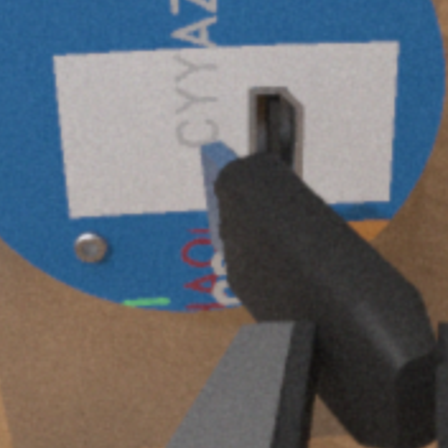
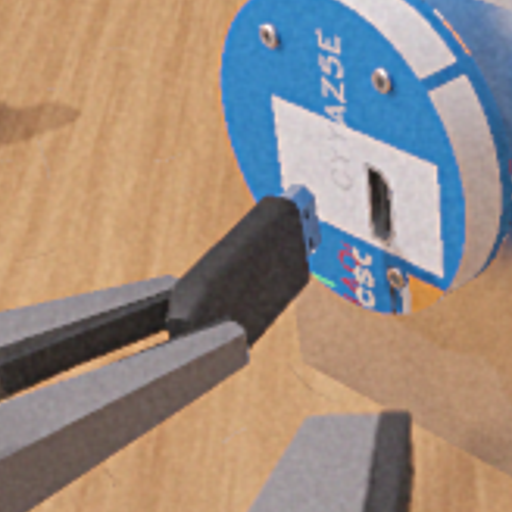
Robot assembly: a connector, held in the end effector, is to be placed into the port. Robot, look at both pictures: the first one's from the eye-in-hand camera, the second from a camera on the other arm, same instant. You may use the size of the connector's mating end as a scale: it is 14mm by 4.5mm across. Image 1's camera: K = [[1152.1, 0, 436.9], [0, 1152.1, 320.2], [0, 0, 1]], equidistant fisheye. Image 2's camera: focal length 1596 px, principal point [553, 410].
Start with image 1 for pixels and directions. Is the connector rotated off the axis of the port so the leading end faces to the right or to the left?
Left
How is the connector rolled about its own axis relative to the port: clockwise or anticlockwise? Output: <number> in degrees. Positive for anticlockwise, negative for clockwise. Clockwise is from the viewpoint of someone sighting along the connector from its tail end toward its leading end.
+3.9
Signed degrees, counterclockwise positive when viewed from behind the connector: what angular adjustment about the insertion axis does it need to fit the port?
-3.9
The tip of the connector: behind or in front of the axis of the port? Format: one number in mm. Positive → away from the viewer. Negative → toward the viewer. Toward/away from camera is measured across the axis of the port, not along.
-0.7
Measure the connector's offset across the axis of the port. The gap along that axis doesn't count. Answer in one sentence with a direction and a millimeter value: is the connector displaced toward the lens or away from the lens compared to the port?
It is displaced 0.7 mm toward the lens.
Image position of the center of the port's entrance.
[276, 143]
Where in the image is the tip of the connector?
[221, 190]
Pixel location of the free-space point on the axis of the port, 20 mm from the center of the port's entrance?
[289, 223]
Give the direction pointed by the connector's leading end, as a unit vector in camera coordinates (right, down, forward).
[-0.54, -0.51, 0.67]
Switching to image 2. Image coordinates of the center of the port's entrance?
[380, 206]
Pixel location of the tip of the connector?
[308, 217]
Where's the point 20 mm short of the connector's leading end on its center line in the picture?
[258, 269]
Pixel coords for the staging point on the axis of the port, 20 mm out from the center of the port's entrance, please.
[302, 249]
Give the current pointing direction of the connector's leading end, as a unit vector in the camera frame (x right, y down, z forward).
[0.33, -0.56, 0.76]
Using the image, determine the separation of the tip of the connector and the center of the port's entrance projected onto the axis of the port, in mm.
11.5
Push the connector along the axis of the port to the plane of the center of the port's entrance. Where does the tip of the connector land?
[352, 193]
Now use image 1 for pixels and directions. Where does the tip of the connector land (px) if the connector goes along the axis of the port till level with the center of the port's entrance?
[217, 146]
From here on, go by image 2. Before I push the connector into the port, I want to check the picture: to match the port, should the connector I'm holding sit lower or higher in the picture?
lower
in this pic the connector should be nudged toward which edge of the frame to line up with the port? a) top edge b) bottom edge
b
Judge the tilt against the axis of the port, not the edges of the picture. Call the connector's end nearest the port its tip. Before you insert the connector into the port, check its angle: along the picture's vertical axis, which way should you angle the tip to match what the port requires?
Down
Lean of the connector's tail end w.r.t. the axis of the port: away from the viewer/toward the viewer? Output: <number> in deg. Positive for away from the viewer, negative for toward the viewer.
-17.6
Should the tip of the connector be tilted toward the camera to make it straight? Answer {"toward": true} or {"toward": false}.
{"toward": true}
